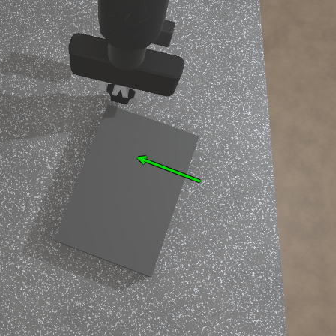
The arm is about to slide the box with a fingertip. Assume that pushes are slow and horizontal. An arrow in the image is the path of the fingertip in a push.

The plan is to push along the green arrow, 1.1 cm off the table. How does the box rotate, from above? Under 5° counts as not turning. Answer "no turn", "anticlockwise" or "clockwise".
anticlockwise
